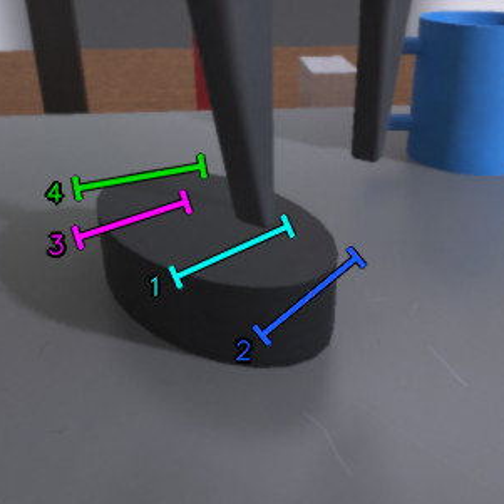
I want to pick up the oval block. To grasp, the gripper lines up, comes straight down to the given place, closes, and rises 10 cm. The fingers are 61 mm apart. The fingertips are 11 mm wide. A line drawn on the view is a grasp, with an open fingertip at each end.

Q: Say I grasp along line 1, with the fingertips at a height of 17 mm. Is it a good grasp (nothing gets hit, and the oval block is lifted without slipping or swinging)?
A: No.
